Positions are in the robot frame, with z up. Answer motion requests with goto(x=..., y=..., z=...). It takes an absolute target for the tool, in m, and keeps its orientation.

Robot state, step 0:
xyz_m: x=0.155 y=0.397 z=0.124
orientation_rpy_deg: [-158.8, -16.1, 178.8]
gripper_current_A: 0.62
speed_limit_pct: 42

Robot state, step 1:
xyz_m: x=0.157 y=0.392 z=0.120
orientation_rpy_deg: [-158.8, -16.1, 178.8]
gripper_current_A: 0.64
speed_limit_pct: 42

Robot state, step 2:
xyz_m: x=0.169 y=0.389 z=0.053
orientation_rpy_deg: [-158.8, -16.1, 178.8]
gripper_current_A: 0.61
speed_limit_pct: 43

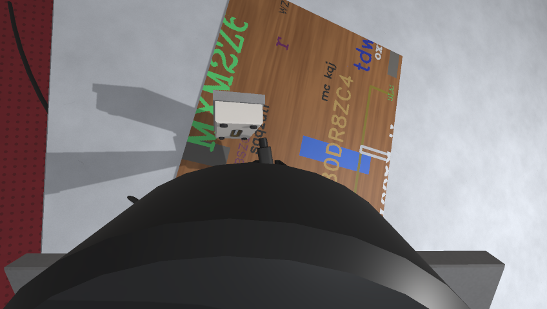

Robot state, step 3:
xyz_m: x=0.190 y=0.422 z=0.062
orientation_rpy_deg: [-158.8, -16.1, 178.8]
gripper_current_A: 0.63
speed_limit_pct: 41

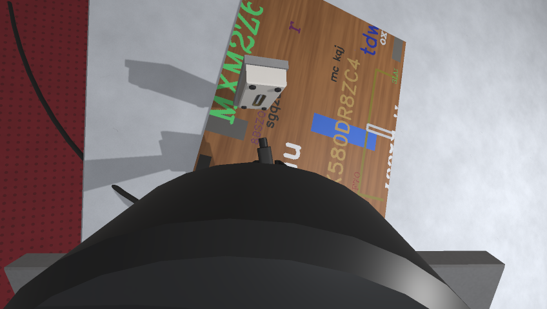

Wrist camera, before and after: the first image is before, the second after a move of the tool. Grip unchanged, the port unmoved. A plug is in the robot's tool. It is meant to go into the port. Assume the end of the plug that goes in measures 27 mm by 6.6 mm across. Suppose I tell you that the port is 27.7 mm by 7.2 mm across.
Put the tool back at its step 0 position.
goto(x=0.155, y=0.397, z=0.124)
